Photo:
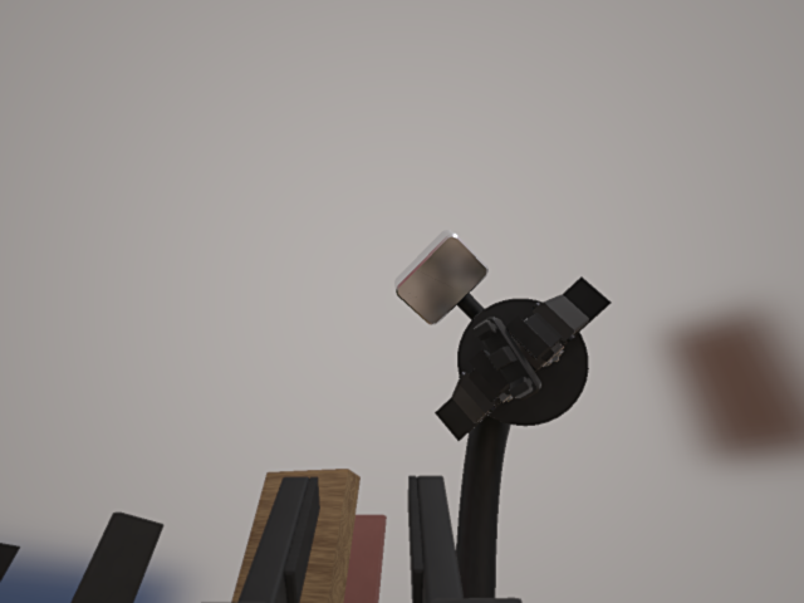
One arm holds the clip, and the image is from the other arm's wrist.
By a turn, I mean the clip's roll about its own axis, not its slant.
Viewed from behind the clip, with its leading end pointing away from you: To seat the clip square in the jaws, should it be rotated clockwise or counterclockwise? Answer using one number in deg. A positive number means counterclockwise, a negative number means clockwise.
-12
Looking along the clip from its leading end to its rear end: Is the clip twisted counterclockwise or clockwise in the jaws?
clockwise
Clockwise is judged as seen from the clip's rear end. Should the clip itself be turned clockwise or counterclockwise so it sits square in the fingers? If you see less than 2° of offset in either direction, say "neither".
clockwise
